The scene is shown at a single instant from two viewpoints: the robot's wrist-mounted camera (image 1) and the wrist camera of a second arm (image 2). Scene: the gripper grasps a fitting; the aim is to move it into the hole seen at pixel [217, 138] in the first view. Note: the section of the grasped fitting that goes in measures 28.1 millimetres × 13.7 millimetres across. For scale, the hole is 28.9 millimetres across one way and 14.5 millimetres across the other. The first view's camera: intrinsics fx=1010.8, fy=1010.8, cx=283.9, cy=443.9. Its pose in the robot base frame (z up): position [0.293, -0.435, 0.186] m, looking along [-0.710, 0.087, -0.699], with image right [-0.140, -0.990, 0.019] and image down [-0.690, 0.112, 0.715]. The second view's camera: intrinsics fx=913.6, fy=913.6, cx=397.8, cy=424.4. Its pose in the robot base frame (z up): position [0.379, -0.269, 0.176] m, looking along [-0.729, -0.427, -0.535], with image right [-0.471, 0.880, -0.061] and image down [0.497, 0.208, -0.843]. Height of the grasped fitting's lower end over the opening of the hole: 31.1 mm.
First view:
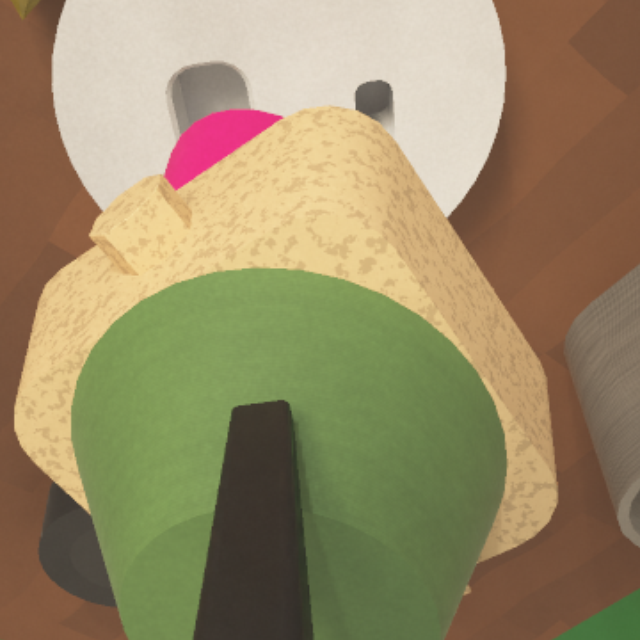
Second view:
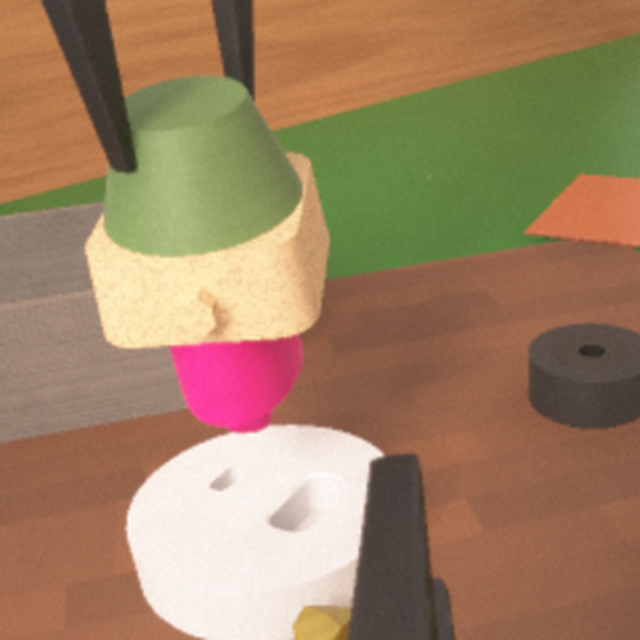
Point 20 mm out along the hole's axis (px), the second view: (299, 447)
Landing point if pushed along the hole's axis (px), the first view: (298, 130)
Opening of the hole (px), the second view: (307, 500)
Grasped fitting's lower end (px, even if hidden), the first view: (303, 219)
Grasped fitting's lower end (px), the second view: (253, 404)
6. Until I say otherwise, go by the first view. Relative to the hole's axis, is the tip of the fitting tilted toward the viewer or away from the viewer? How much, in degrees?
7 degrees away
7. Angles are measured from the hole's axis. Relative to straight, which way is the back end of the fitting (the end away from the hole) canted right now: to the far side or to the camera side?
Camera side
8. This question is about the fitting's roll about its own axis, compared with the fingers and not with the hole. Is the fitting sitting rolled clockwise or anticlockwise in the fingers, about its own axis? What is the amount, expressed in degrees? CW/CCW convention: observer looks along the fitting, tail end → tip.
26 degrees anticlockwise
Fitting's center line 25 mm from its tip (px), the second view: (236, 336)
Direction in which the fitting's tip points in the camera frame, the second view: [0.08, 0.76, 0.64]
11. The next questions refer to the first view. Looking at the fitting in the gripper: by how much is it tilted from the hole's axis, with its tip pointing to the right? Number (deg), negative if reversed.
4
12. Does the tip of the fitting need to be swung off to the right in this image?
No.
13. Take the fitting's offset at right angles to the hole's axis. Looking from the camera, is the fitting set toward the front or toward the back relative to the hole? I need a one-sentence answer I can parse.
It is set toward the front.
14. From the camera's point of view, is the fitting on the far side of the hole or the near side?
The near side
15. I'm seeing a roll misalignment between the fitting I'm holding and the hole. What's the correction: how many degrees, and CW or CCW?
27° CW
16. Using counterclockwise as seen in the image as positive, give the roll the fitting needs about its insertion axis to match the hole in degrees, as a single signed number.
-27
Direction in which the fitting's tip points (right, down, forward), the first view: [0.04, -0.62, 0.78]
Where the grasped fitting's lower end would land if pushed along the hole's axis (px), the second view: (267, 487)
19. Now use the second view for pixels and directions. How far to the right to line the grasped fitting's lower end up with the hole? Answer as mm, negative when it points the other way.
11.8
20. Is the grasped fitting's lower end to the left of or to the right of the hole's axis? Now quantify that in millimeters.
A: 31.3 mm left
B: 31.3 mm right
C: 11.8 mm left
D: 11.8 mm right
C
